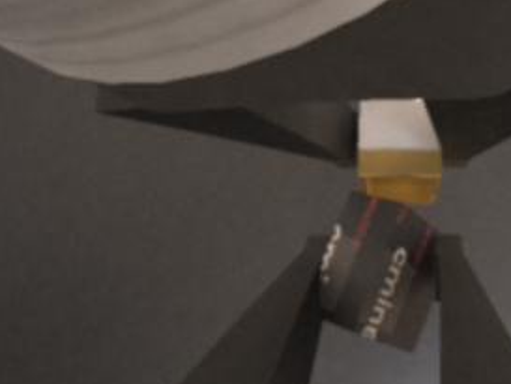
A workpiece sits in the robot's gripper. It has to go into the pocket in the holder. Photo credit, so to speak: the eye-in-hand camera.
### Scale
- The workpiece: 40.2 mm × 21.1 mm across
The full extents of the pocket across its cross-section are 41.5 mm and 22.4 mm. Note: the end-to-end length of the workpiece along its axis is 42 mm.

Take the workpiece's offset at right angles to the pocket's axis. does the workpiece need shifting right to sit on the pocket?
no
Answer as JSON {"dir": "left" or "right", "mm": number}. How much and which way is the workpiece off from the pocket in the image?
{"dir": "right", "mm": 2.5}
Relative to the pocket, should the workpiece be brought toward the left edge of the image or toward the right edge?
It should be brought toward the left edge.
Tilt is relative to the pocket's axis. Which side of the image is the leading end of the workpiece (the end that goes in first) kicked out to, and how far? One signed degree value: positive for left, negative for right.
-21.0°
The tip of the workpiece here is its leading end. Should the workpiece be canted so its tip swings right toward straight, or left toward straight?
Left
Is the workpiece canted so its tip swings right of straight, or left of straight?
Right
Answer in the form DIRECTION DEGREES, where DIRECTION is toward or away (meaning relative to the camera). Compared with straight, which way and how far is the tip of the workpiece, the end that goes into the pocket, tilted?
away 1.7
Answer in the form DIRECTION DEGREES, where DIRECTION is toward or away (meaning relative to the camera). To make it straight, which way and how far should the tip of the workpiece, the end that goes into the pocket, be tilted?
toward 1.7
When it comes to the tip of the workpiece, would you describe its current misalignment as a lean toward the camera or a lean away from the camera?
Away
